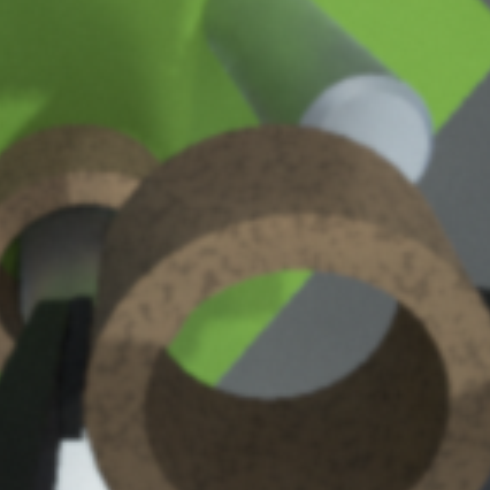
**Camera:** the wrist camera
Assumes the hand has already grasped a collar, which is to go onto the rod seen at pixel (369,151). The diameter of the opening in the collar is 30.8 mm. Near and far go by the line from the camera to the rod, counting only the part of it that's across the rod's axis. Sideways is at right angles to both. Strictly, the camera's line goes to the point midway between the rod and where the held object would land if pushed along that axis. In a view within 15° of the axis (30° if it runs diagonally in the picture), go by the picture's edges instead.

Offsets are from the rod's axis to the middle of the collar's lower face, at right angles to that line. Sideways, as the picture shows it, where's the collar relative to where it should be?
Too far left

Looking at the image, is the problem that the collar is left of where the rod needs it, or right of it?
It's left of it.

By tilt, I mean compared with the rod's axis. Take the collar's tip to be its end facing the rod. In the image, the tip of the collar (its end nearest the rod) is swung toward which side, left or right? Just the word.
right

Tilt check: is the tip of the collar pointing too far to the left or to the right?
right
